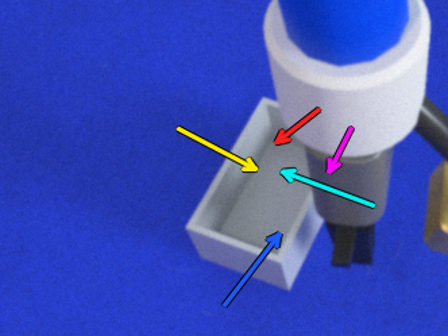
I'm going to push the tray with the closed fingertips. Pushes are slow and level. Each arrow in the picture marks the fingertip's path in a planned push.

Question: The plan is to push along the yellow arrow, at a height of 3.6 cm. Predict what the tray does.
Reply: It slides along with almost no turn.
